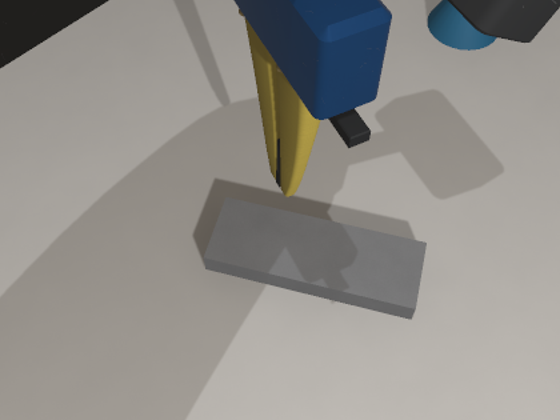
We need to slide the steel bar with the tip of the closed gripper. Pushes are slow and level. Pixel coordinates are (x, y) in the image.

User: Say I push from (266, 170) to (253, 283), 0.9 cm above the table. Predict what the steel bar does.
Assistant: It slides, and turns counterclockwise by about 45° (seen from above).
